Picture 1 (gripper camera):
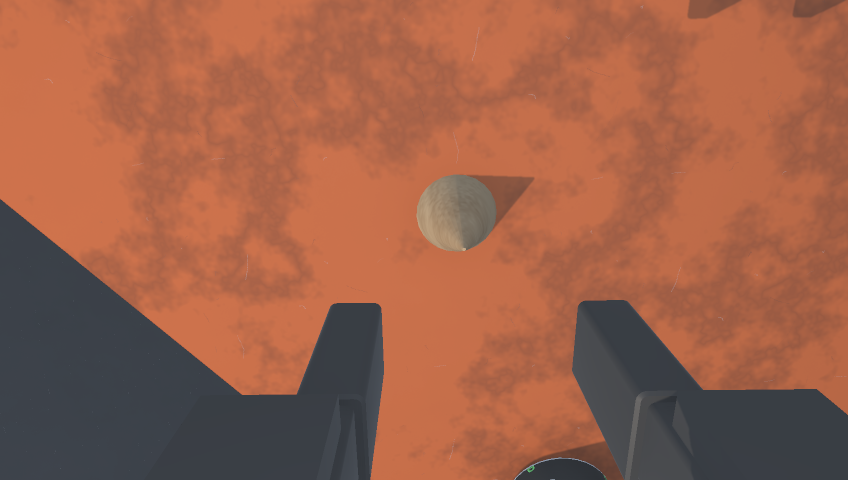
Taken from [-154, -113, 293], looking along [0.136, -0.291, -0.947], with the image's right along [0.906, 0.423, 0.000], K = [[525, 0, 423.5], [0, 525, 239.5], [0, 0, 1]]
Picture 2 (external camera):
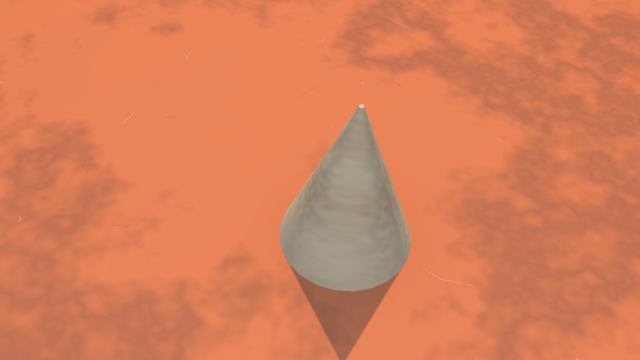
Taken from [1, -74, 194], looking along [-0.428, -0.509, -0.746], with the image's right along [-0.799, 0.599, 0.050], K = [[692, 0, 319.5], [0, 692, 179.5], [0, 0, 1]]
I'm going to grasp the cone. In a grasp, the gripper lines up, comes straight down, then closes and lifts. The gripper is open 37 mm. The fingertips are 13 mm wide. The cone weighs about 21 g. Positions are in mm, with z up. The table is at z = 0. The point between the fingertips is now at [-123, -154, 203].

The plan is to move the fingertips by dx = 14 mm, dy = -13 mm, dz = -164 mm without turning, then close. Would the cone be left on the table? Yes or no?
Yes

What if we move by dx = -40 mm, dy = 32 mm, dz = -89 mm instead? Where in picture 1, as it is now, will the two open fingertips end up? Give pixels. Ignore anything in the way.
[330, 80] and [443, 78]
